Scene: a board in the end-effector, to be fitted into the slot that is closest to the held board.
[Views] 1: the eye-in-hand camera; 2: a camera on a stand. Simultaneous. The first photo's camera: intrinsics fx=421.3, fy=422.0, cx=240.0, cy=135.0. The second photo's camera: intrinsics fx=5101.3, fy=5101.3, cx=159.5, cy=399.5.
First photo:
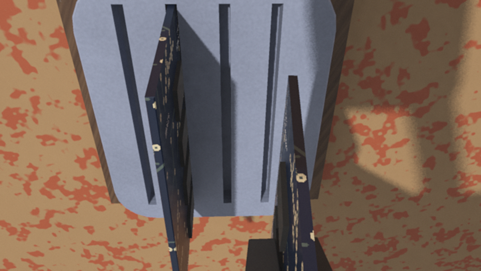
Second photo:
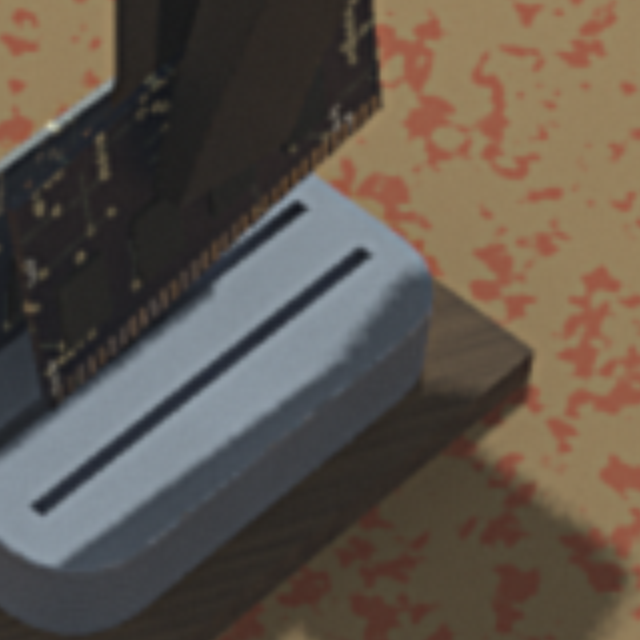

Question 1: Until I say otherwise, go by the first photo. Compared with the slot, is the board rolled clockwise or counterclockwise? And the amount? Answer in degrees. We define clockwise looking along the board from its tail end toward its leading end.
0.5° counterclockwise
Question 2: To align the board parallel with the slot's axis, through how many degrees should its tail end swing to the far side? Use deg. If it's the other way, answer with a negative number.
-7.4
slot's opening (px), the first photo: (269, 120)
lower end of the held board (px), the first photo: (279, 186)
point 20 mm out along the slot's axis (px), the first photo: (277, 170)
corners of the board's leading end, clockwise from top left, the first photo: (287, 79), (296, 80), (274, 252), (269, 252)
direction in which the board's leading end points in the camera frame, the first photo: [0.03, -0.73, 0.68]
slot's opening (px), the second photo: (205, 377)
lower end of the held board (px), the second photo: (216, 255)
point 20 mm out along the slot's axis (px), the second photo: (213, 282)
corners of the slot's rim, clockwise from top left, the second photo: (29, 505), (358, 245), (372, 256), (43, 516)
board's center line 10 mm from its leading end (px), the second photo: (210, 208)
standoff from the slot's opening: 25.4 mm
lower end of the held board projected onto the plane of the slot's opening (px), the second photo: (205, 377)
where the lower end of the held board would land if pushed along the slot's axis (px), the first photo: (269, 120)
